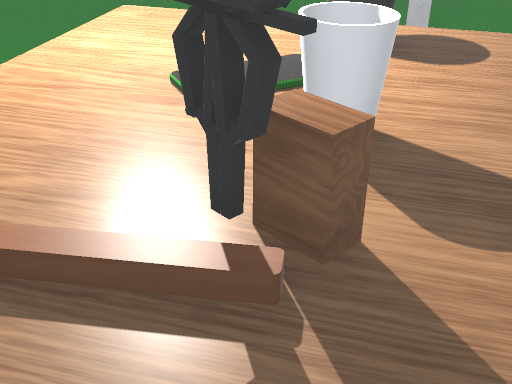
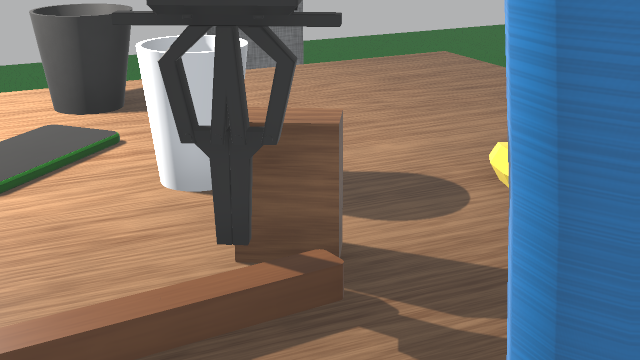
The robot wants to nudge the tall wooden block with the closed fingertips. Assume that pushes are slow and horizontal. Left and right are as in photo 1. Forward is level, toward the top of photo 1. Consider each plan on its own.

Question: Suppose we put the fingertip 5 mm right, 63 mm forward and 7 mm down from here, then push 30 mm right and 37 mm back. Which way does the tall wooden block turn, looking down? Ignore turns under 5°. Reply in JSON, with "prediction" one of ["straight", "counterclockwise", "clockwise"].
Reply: {"prediction": "straight"}

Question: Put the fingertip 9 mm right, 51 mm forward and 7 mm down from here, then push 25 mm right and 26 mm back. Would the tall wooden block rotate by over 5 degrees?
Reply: No

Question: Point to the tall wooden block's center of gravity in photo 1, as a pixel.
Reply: (309, 174)
